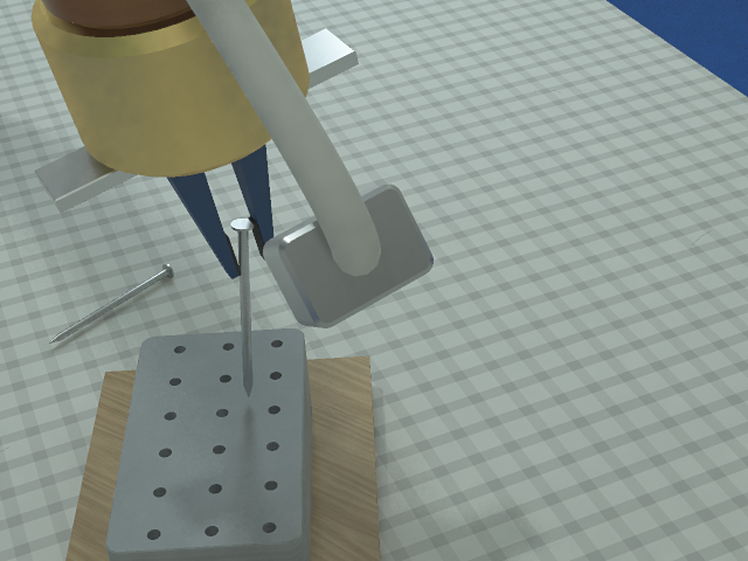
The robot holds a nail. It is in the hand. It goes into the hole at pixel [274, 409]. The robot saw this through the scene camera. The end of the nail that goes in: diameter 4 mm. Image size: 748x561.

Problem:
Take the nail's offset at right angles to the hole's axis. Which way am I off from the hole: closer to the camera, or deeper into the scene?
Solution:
Deeper into the scene.
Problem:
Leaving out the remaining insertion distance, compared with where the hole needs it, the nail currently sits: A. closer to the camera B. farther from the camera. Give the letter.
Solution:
B
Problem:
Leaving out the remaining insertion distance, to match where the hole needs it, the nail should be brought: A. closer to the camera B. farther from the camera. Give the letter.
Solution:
A
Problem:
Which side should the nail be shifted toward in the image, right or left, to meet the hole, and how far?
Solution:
Right, 9.6 mm
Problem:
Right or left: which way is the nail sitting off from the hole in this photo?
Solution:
left
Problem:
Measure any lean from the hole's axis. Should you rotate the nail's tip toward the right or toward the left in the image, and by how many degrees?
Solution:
Toward the right, 5.0°
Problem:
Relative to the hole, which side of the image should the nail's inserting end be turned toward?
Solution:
Right
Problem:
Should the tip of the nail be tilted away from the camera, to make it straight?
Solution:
Yes
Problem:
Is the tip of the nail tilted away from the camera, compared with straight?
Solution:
No
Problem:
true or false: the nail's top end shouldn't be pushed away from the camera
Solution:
true
